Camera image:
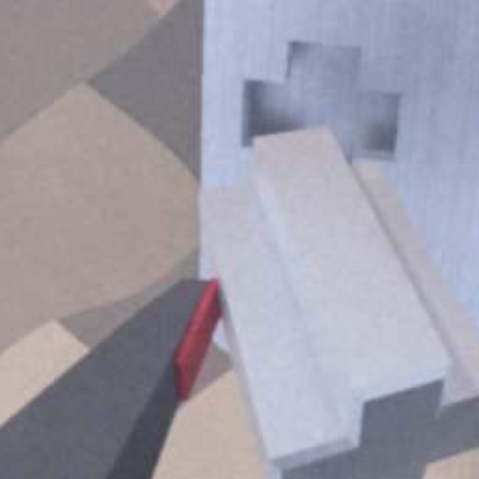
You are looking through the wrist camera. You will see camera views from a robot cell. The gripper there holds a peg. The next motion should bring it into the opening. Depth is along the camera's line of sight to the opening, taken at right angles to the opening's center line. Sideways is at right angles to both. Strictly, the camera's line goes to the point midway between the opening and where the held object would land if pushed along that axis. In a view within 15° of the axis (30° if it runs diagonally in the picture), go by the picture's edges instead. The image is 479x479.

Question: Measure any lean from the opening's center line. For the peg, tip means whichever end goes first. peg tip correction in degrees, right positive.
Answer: 29
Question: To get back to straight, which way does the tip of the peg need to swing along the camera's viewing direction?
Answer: Away from the camera
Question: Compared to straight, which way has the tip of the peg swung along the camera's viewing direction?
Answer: Toward the camera
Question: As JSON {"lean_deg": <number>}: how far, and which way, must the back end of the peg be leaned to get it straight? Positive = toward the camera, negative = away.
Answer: {"lean_deg": 11}
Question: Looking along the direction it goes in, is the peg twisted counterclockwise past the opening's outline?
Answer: Yes.
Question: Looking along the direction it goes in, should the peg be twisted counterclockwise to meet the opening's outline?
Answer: No.
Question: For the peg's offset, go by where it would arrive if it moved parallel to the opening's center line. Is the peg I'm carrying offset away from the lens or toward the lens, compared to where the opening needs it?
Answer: It's offset away from the lens.
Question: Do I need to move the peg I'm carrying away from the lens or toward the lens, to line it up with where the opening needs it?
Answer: I need to move it toward the lens.
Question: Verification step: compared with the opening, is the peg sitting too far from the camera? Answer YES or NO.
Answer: YES
